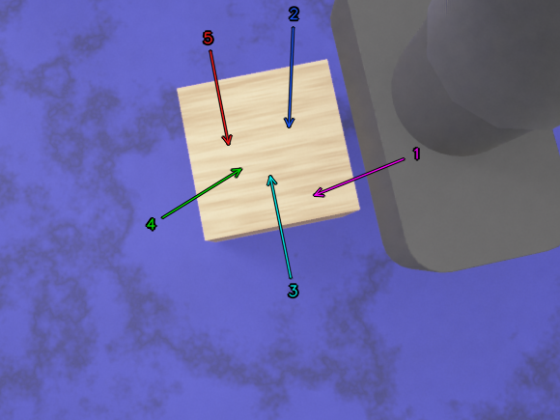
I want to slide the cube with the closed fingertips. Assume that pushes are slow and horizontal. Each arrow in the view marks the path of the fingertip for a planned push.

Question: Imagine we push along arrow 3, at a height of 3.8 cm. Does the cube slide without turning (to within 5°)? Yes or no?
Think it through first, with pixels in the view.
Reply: The push goes from (290, 277) to (270, 176).
In the view, it goes mostly up.
The center of mass is at (267, 157).
The push's line passes through the center of mass.
Pushing up, through the center of mass, slides it with almost no turn.
Answer: Yes
